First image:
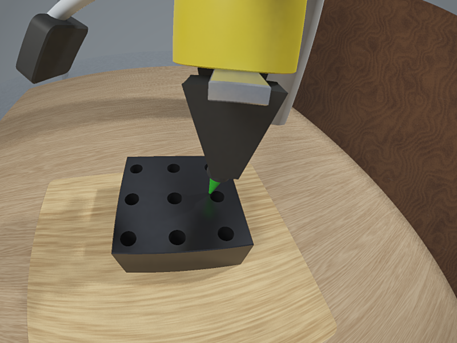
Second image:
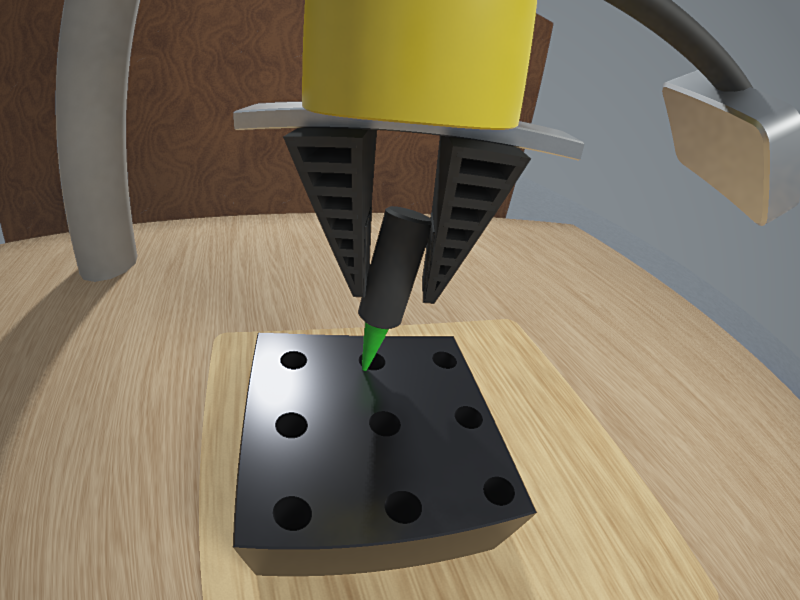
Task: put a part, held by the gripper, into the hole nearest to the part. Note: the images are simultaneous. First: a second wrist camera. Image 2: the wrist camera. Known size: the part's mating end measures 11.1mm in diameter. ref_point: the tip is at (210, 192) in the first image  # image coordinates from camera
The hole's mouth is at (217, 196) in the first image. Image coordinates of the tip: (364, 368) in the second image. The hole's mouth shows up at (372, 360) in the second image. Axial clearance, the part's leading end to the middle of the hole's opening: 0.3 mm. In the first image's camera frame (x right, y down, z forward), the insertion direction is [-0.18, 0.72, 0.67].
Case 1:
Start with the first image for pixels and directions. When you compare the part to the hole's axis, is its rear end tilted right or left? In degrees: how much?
right, 8°

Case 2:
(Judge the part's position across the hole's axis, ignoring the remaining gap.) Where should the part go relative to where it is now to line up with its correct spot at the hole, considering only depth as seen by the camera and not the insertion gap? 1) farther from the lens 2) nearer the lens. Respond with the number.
2

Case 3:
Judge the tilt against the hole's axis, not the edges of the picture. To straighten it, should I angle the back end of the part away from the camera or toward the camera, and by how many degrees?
Away from the camera, 6 degrees

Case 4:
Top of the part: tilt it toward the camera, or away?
Away

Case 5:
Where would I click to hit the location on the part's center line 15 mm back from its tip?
(214, 181)

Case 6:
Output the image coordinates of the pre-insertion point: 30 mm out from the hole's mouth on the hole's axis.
(223, 169)

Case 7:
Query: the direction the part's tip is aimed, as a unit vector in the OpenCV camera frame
[-0.29, 0.62, 0.72]

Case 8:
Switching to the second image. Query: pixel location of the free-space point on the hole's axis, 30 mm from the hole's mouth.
(381, 303)

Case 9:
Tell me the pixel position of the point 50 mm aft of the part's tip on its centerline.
(396, 258)

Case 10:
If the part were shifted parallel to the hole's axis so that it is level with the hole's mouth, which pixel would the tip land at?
(364, 369)

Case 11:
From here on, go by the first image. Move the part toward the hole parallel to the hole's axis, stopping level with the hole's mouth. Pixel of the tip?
(210, 192)

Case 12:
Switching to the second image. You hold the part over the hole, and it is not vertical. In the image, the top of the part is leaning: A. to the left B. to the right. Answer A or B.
B

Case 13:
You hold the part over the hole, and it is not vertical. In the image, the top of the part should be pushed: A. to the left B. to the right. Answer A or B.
A
